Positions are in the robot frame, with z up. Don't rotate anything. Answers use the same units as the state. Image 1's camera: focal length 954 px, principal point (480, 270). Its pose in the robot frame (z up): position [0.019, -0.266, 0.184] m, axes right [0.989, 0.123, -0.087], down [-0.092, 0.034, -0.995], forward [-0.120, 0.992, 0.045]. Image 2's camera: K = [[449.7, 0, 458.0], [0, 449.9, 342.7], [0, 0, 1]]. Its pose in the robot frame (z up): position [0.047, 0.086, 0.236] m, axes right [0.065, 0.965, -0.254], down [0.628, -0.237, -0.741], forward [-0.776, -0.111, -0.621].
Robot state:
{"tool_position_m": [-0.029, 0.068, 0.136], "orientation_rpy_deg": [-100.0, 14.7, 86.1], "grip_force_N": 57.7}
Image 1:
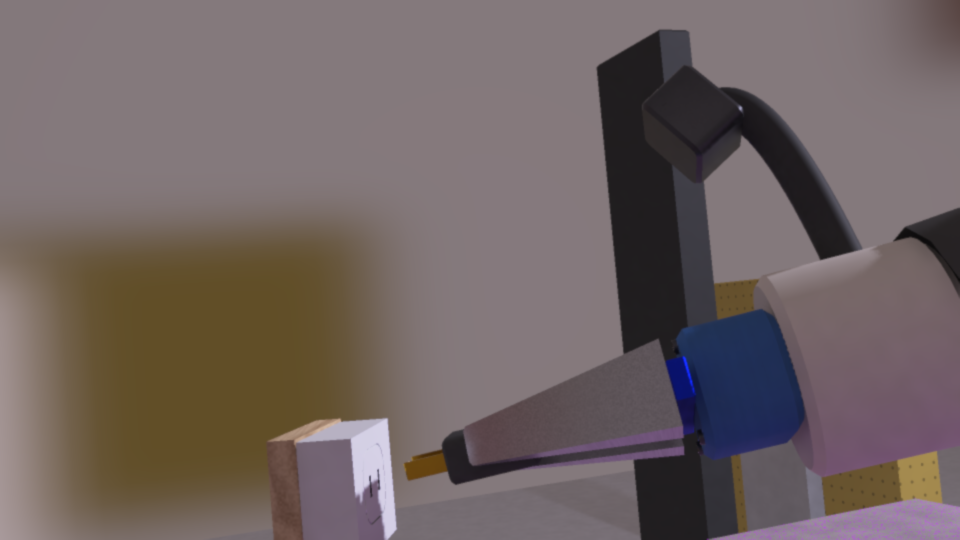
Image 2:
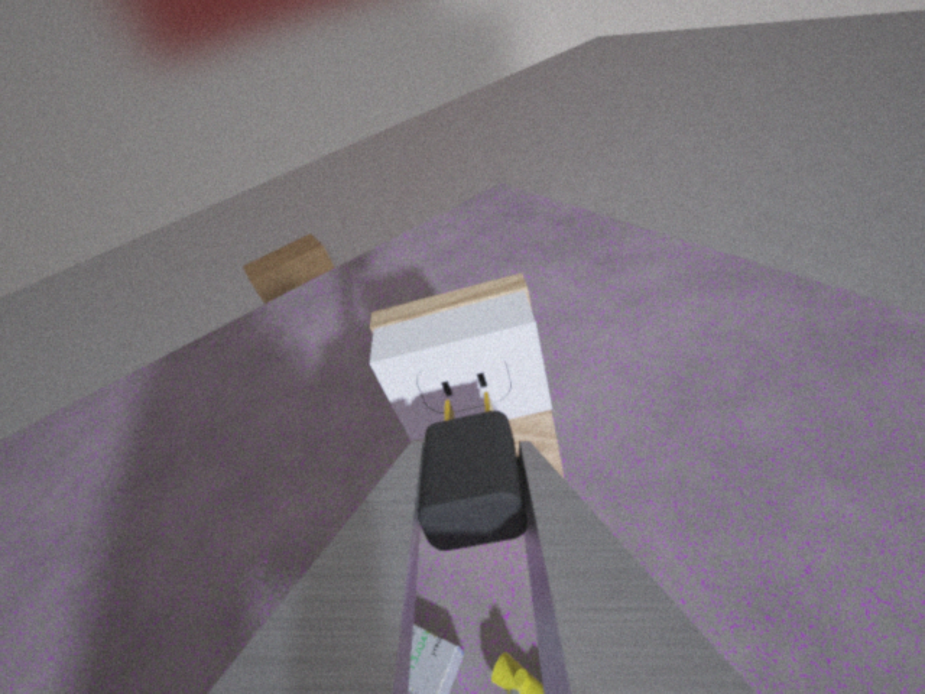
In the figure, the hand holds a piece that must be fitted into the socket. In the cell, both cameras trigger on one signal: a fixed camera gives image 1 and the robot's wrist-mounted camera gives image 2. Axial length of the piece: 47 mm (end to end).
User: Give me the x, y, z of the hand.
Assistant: [-0.029, 0.068, 0.136]

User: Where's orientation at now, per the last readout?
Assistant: [-100.0, 14.7, 86.1]

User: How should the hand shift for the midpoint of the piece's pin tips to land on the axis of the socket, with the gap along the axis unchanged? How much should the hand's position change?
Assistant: [0.000, -0.001, -0.004]
